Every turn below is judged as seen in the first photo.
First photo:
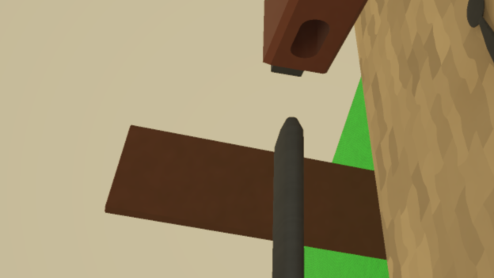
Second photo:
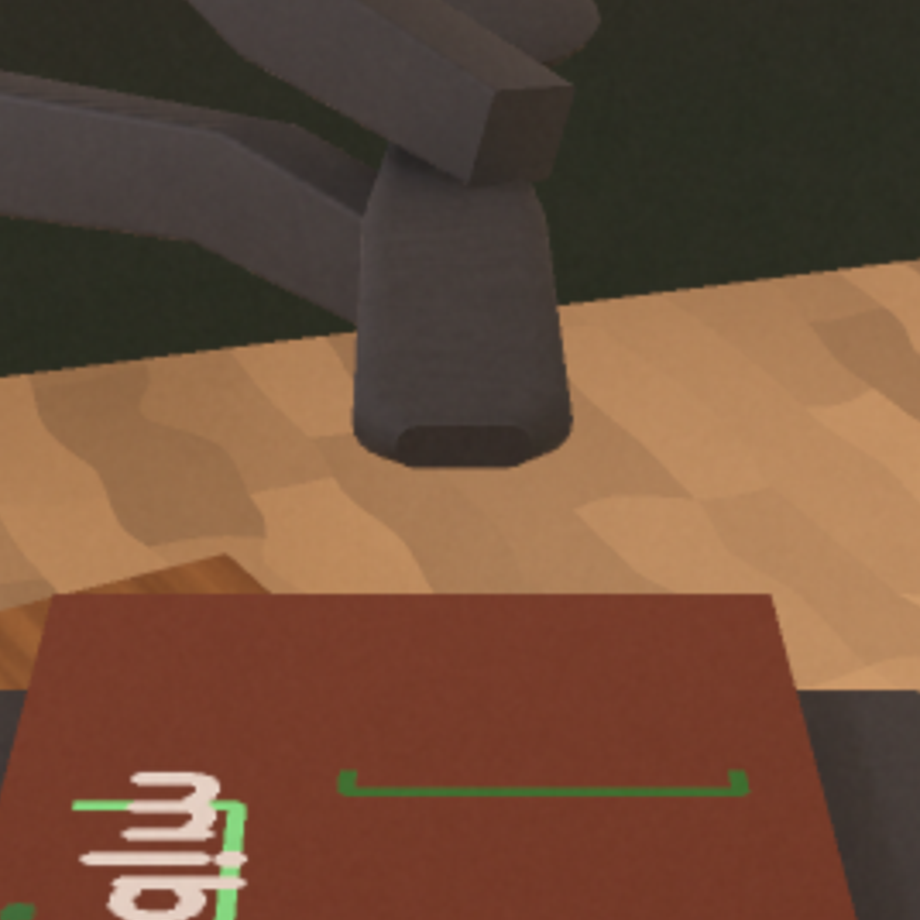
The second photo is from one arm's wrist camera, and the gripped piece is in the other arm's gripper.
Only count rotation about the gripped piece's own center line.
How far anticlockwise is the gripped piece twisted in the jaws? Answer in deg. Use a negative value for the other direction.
-16
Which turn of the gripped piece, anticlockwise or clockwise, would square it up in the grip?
Anticlockwise
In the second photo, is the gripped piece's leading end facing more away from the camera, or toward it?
Toward
